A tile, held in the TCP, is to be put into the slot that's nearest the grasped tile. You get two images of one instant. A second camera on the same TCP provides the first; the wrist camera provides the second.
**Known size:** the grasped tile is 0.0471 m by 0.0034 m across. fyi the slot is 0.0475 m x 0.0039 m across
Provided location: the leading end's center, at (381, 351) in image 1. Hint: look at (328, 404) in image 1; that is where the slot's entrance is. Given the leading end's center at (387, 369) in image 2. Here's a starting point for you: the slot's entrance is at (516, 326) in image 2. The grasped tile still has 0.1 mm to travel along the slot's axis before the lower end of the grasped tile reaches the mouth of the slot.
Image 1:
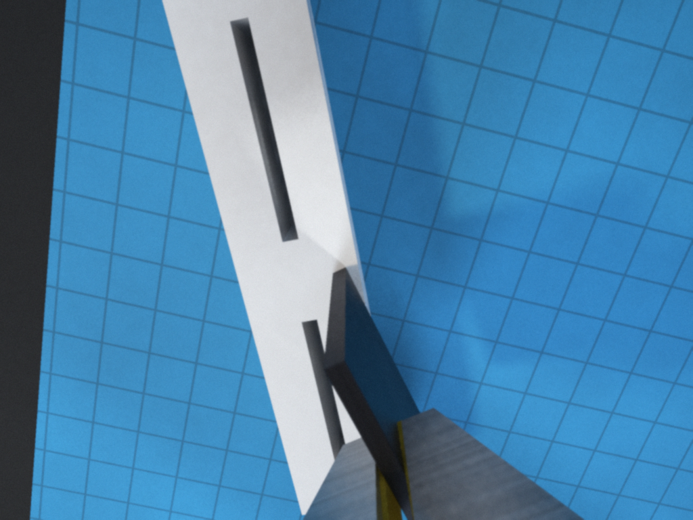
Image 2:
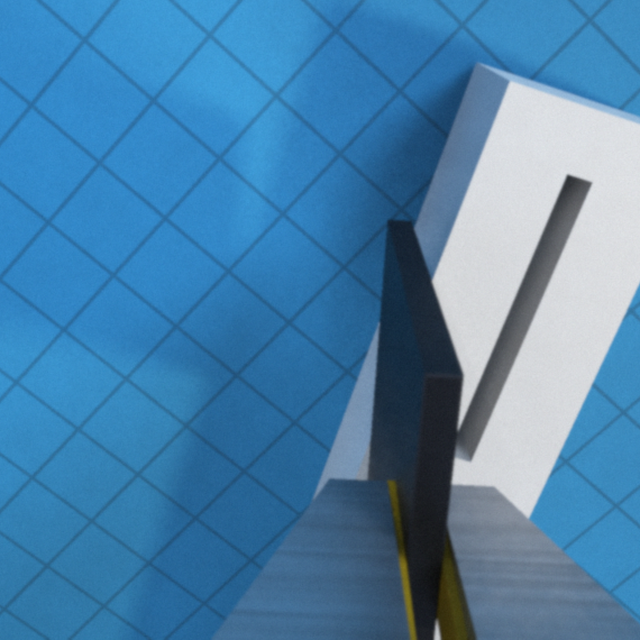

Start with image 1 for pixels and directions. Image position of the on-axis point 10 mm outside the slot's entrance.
(327, 428)

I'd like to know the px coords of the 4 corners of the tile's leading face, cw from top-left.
(332, 272), (345, 266), (425, 422), (412, 426)

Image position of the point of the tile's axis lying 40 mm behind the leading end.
(397, 462)

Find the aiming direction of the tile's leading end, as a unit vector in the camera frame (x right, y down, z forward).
[0.01, -0.28, 0.96]

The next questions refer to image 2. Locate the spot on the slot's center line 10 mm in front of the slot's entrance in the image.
(533, 357)

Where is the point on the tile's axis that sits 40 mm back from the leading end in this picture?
(414, 557)

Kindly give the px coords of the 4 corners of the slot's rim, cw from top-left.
(567, 173), (592, 182), (470, 462), (447, 455)

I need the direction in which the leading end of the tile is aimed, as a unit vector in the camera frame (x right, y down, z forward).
[0.01, -0.28, 0.96]

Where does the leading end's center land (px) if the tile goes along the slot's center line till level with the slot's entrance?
(387, 368)

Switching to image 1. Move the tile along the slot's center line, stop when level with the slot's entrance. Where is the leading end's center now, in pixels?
(381, 350)

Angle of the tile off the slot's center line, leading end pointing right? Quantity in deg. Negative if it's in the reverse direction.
0

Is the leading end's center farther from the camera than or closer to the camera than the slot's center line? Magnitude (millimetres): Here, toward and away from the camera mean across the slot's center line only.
closer, 14.9 mm

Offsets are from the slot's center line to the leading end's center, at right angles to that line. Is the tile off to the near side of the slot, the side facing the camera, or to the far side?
near

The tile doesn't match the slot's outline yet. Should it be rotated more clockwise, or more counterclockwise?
It should be rotated more clockwise.

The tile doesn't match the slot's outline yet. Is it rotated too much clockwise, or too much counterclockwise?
It's rotated too much counterclockwise.

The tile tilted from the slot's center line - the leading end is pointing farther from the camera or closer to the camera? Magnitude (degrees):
0 degrees
